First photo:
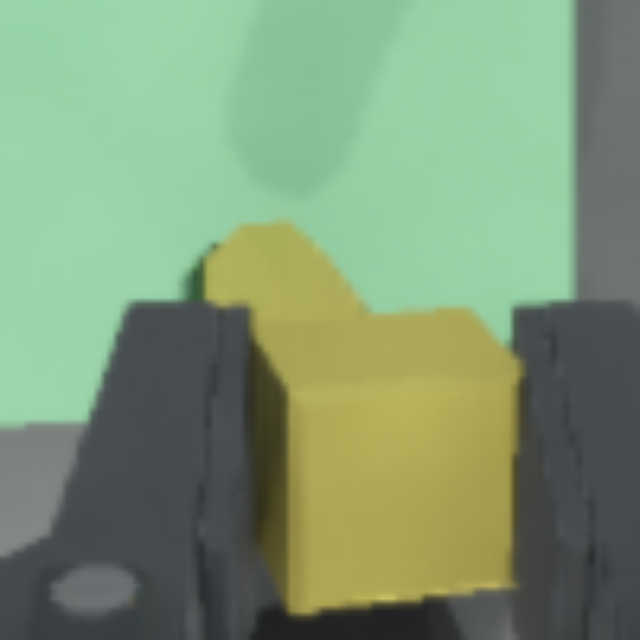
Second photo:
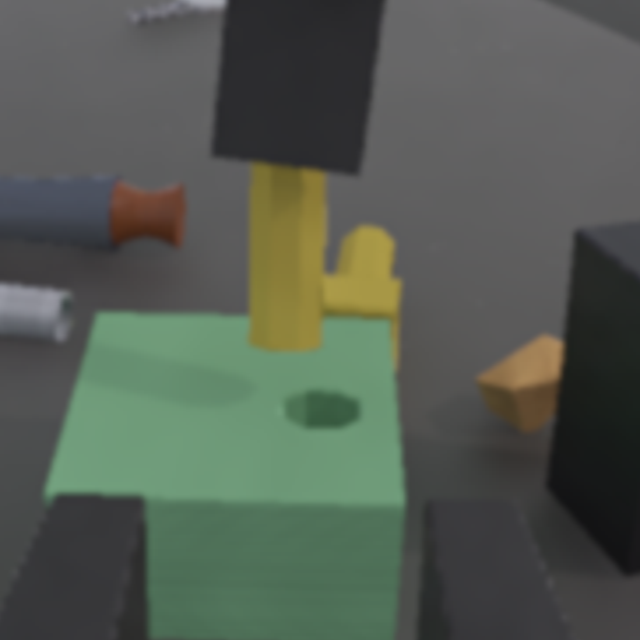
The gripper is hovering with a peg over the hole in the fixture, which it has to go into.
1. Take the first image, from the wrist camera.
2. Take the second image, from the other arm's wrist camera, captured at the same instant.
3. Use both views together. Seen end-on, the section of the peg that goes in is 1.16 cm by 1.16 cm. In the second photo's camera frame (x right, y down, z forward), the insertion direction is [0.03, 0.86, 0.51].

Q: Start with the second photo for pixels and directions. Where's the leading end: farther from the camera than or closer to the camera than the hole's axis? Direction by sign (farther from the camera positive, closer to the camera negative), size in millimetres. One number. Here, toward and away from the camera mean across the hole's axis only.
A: 2.6
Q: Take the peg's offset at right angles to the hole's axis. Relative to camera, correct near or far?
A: Near
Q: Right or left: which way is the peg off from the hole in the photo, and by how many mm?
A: Left, 6.2 mm
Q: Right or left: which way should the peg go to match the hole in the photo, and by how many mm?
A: Right, 6.2 mm
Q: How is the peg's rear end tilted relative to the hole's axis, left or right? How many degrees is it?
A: 0.0 degrees
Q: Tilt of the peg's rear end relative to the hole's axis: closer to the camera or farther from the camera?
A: Farther
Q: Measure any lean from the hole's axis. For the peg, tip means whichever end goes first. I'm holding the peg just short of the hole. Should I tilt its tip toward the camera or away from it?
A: Away from the camera.
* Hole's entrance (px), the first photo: (245, 304)
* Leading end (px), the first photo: (264, 280)
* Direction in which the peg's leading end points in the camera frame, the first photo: [-0.24, -0.31, 0.92]
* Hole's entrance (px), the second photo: (322, 407)
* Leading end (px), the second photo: (285, 343)
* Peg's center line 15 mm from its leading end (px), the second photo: (287, 252)
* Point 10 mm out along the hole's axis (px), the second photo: (323, 353)
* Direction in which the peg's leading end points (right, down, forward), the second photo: [0.00, 0.96, 0.29]
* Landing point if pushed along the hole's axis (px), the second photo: (284, 398)
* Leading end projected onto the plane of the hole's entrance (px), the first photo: (267, 245)
